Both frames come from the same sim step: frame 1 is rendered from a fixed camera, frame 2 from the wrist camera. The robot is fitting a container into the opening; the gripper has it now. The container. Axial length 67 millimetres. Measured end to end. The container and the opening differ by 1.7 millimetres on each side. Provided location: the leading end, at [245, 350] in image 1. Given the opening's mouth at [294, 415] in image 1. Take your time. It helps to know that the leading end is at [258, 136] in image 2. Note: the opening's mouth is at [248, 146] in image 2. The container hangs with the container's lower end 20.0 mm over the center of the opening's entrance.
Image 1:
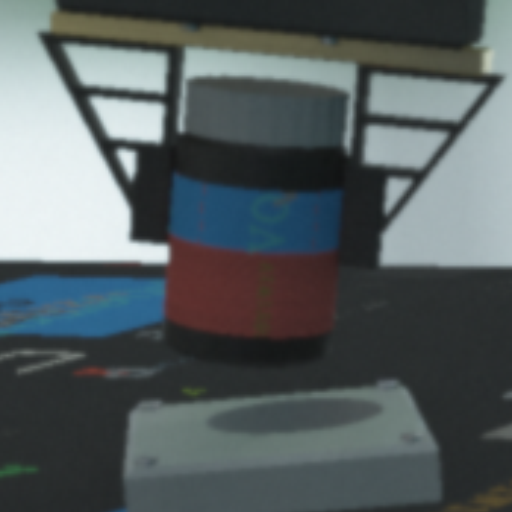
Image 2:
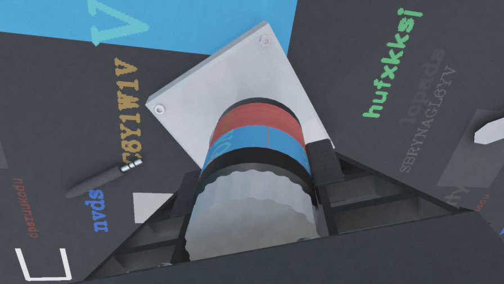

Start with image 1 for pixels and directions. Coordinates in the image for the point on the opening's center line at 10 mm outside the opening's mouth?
[291, 377]
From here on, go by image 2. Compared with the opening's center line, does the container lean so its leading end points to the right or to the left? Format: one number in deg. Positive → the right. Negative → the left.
10
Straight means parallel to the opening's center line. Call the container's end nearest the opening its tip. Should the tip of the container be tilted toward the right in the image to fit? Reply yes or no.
no
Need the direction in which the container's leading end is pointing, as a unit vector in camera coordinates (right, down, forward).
[0.05, -0.51, 0.86]
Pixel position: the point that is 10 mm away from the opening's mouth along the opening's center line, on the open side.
[250, 155]
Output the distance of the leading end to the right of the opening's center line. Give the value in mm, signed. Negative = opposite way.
6.4
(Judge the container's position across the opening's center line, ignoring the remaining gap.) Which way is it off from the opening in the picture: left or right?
Right
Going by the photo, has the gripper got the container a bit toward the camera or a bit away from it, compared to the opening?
A bit toward the camera, 16.2 mm.
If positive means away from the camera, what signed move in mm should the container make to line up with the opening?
+16.2 mm
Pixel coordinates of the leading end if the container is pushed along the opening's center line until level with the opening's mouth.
[253, 119]
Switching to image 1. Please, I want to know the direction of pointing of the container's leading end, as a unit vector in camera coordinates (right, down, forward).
[-0.09, 0.98, 0.16]
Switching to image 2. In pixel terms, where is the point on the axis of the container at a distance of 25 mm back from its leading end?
[257, 166]
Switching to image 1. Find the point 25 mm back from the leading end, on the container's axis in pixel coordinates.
[254, 252]
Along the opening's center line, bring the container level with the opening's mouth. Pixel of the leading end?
[252, 428]
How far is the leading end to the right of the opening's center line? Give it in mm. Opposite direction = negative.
-10.9
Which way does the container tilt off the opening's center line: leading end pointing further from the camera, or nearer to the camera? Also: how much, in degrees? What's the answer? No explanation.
3° further
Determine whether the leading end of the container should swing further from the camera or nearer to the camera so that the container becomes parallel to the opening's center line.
Nearer
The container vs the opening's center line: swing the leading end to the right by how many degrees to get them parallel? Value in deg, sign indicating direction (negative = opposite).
9
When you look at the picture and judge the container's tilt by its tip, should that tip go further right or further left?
The tip should go further right.
